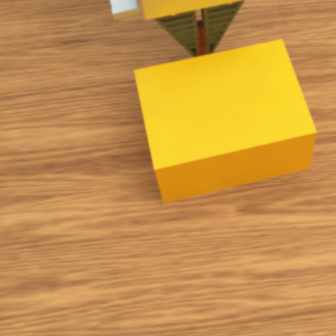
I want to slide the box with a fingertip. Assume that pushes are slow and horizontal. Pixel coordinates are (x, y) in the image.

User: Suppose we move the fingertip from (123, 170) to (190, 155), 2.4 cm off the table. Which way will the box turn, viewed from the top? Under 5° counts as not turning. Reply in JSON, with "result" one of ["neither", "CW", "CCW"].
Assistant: {"result": "CCW"}
